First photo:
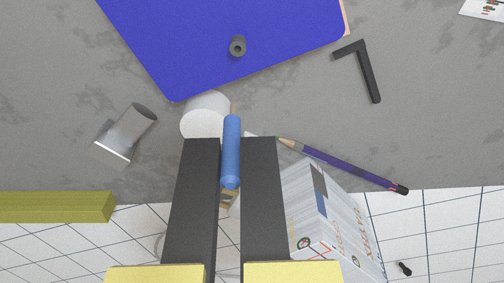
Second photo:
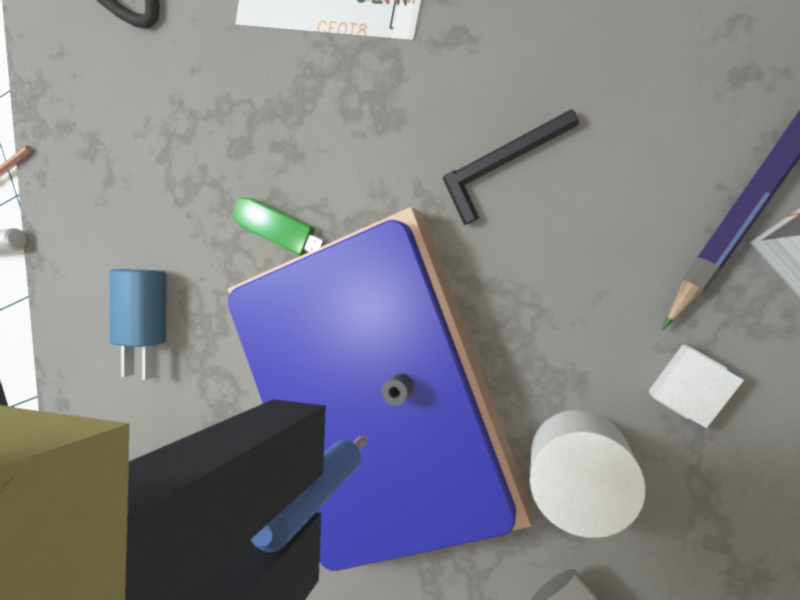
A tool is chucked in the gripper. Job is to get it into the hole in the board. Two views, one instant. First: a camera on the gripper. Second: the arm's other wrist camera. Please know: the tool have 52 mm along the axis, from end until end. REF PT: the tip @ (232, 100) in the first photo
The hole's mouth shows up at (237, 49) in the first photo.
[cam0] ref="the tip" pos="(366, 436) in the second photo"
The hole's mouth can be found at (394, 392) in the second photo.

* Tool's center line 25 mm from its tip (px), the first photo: (231, 135)
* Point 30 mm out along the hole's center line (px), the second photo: (364, 417)
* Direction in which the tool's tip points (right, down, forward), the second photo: [0.25, -0.02, 0.97]
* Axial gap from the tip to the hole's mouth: 43.7 mm
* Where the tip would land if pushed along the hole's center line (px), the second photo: (410, 395)
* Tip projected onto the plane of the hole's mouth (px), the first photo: (237, 58)

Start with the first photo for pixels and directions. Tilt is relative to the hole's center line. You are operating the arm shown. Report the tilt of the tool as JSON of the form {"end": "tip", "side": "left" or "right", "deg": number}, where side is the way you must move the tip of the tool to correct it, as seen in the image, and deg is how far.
{"end": "tip", "side": "right", "deg": 3}

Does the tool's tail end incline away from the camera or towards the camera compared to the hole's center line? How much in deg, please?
1 deg away

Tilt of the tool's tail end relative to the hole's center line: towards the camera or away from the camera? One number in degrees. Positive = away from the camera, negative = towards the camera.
1

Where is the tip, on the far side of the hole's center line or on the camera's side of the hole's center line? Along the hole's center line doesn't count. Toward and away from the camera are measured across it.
Far side

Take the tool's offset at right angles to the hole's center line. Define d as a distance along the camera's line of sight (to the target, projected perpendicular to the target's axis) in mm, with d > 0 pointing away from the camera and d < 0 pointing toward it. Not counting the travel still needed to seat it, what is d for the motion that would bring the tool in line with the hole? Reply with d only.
-5.9

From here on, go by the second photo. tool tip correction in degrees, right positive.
2
